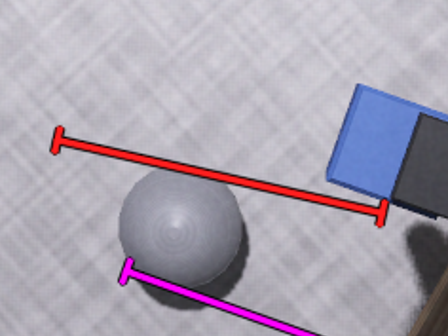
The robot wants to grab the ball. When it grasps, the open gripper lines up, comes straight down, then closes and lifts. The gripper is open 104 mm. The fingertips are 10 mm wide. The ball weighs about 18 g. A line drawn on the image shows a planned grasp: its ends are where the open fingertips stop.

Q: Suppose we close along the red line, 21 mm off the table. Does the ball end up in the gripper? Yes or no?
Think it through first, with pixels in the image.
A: Open fingertips: (57, 140) and (382, 213)
Way in: clear.
The fingers overlap it by 13 mm from their tips.
They only catch its edge, so the first finger pushes it aside.
Answer: No
